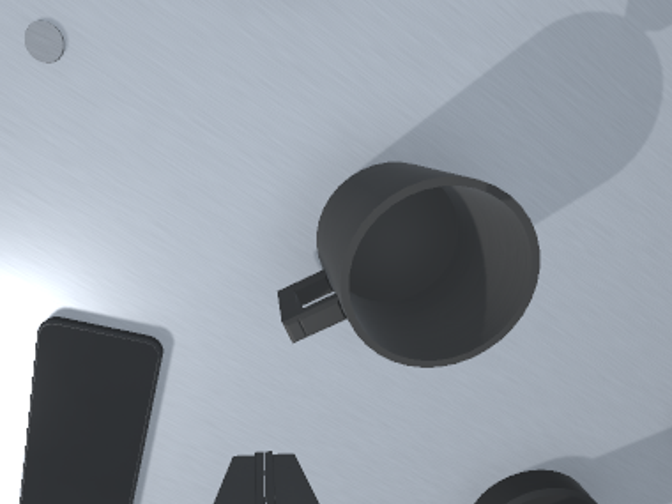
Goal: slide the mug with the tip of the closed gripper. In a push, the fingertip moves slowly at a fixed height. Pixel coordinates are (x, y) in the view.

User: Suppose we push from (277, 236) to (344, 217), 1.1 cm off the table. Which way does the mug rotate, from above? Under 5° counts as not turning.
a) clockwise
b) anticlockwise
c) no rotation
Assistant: a
